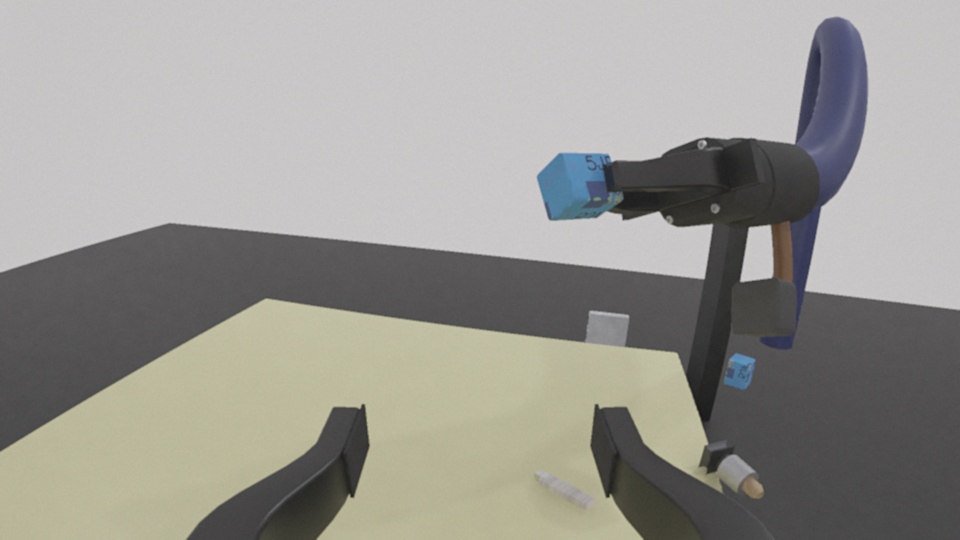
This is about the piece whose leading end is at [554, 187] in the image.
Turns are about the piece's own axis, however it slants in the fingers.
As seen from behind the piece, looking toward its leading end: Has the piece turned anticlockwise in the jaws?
no
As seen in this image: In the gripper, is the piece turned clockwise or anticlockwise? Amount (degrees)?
12 deg anticlockwise
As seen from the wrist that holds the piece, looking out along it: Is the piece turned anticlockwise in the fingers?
no
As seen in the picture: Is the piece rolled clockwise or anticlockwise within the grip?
anticlockwise
